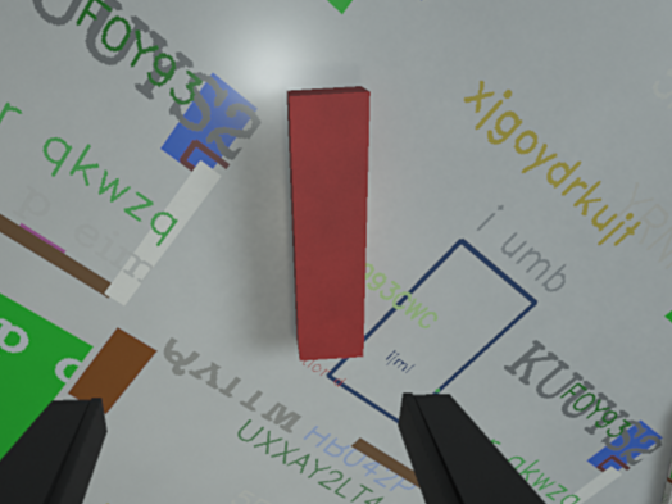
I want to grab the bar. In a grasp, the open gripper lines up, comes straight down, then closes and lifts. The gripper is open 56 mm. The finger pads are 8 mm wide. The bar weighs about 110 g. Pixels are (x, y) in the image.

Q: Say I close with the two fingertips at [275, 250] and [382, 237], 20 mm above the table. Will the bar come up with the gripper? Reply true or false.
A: true
